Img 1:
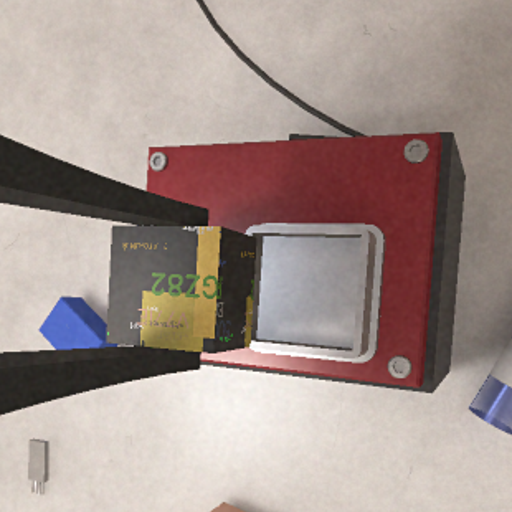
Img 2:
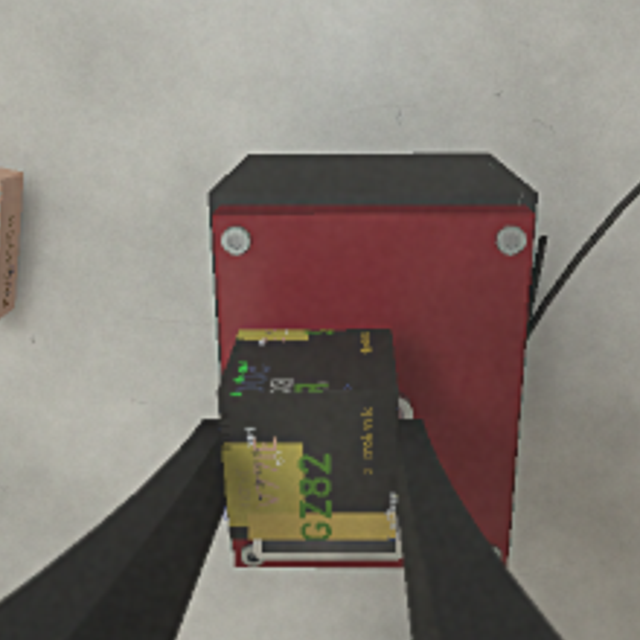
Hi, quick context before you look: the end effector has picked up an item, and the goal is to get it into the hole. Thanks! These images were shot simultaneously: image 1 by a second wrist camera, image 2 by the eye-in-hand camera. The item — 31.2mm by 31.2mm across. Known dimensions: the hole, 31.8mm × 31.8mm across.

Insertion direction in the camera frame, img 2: [0.01, -0.34, 0.94]
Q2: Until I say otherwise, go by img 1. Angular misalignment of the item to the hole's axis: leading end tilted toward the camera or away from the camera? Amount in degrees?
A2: Away, 2 degrees
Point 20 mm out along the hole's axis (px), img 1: [277, 288]
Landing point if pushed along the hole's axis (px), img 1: [211, 290]
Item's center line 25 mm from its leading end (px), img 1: [164, 287]
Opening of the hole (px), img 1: [300, 289]
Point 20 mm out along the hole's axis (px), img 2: [324, 548]
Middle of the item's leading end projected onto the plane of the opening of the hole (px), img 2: [318, 386]
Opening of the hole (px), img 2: [327, 495]
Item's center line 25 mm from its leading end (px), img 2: [310, 461]
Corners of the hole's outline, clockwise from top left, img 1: [252, 232], [361, 234], [352, 351], [244, 340]
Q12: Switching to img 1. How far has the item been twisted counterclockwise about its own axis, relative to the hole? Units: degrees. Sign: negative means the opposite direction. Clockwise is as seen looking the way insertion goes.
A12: 0
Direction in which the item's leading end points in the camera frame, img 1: [0.41, -0.01, 0.91]
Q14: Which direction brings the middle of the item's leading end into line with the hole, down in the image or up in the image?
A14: Up
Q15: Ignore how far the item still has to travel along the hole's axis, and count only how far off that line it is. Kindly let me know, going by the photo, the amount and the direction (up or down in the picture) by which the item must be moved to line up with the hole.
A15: Up, 2 mm
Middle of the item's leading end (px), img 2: [317, 397]
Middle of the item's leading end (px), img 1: [203, 289]
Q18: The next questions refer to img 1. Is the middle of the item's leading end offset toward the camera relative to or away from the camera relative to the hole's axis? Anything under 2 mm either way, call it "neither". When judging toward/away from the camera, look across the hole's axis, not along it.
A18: Away
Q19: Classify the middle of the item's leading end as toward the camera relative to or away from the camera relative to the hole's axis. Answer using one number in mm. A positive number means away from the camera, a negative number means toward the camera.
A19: 28
